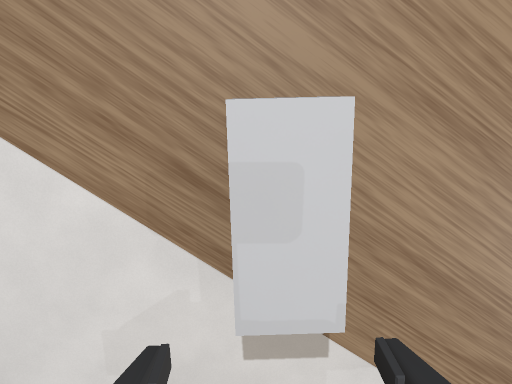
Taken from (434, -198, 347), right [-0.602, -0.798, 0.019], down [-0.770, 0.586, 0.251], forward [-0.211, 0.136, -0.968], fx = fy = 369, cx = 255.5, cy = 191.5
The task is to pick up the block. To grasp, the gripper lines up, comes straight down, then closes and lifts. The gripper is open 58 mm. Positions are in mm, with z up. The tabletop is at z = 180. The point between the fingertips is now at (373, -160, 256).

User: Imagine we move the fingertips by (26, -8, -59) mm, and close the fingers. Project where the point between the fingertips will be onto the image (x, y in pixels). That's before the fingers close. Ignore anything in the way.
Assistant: (241, 206)

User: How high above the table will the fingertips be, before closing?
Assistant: 17 mm

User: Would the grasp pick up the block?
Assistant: No
